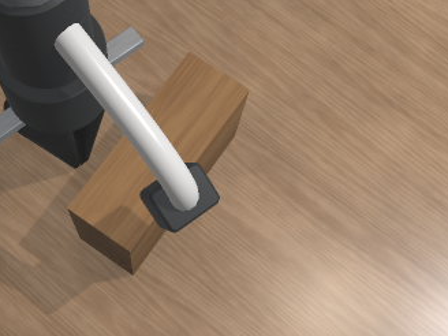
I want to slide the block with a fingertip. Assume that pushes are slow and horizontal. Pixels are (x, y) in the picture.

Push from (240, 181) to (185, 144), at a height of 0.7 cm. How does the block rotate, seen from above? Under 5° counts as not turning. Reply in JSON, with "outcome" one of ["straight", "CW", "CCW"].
{"outcome": "CCW"}
